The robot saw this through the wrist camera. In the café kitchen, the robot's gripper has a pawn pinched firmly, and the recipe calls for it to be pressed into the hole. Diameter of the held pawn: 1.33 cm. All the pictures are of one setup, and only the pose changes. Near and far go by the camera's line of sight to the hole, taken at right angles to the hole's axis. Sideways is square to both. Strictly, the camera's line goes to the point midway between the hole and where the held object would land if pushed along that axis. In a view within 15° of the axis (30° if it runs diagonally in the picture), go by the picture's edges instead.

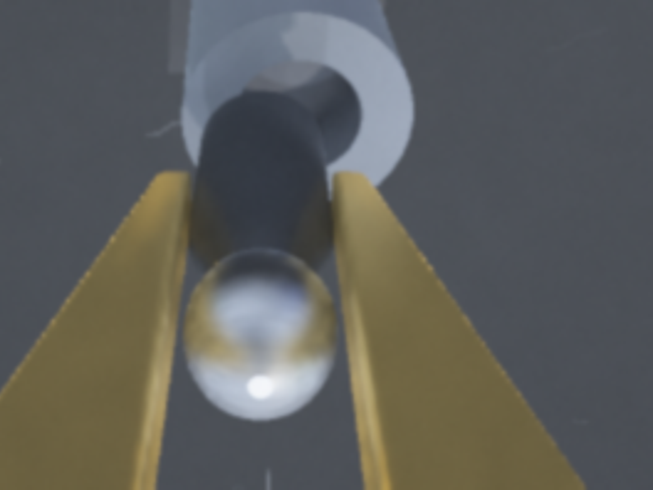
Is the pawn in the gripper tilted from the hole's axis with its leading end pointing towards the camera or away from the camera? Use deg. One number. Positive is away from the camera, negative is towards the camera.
6

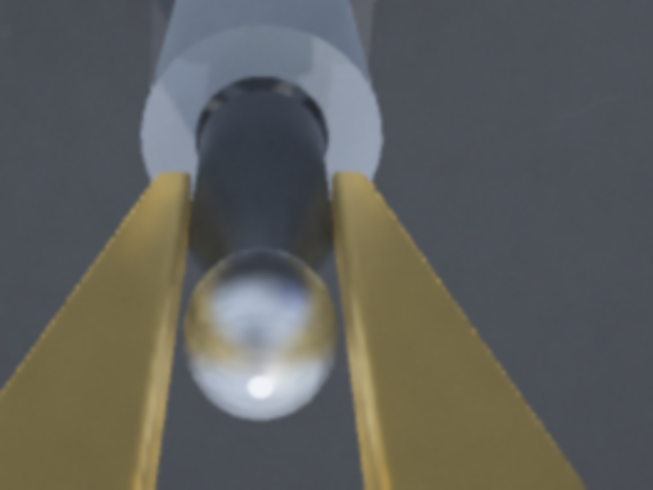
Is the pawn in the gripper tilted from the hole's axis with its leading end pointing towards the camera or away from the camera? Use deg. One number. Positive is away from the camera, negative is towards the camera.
0

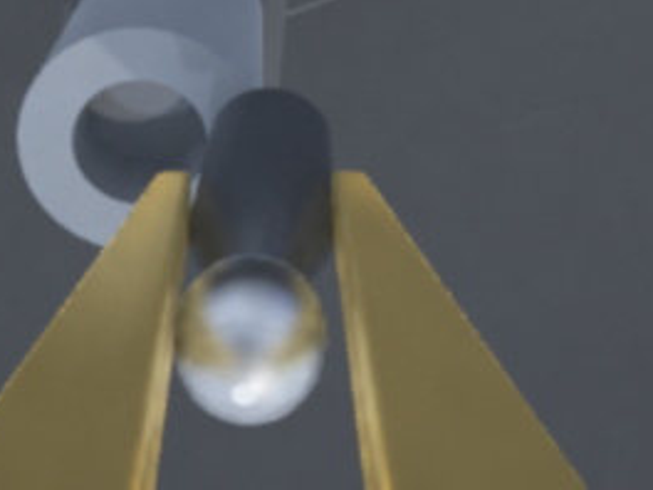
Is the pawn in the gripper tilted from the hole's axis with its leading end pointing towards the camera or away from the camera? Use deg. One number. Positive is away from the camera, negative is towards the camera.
-2

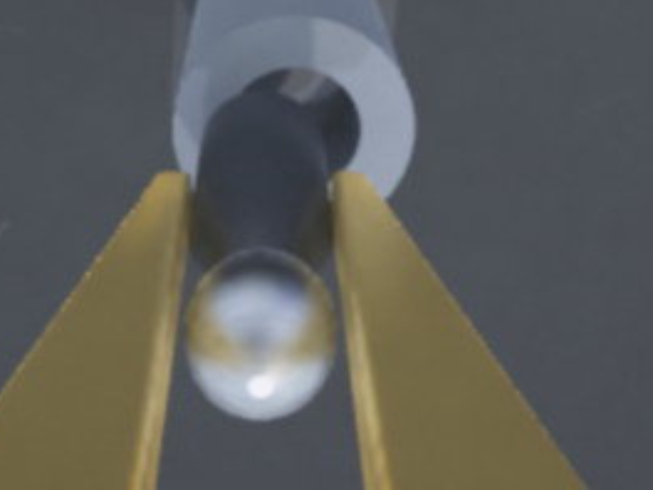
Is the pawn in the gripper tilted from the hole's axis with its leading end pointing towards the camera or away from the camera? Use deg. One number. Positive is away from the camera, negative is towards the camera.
0

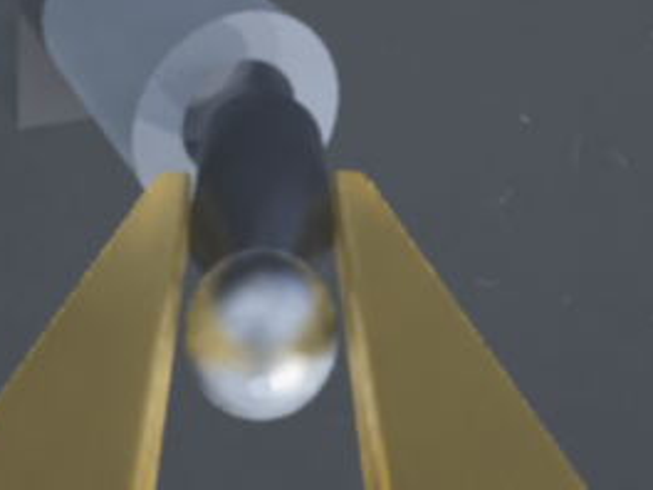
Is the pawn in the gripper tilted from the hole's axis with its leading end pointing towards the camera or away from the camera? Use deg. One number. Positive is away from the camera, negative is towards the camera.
19

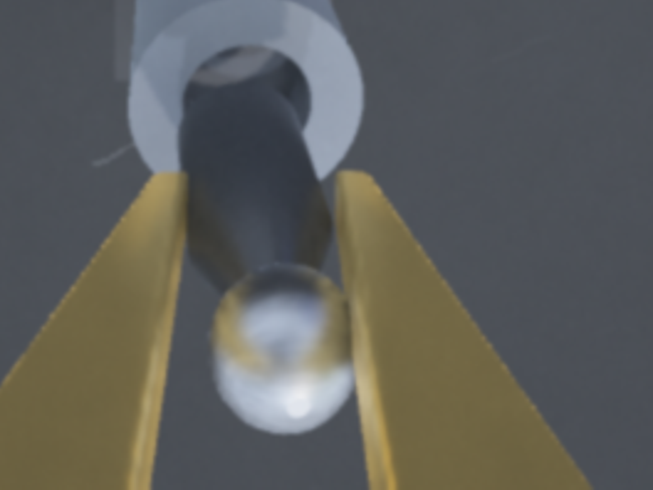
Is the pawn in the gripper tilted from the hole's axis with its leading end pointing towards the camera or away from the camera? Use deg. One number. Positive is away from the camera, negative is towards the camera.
-3

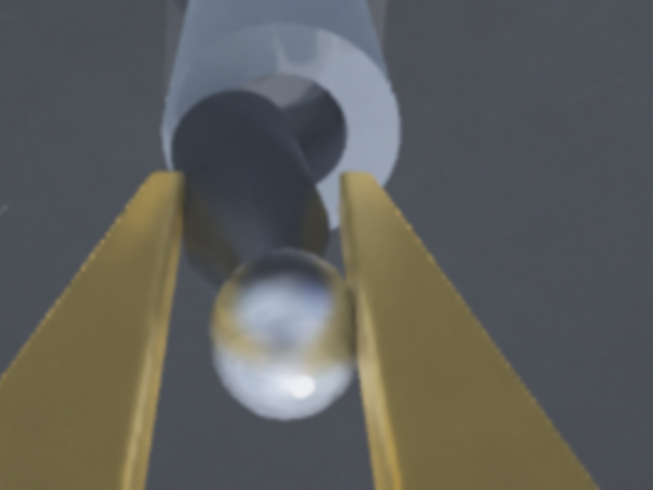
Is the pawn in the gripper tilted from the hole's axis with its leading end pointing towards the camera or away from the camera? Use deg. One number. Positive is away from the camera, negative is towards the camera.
1

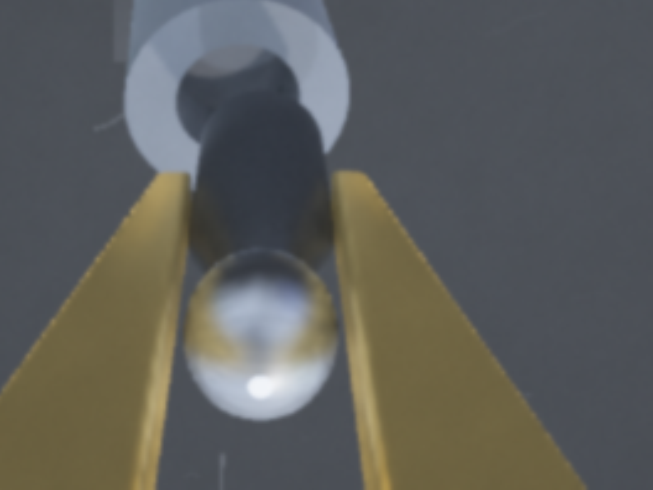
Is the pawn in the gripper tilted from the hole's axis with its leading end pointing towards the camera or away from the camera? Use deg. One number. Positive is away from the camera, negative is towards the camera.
7
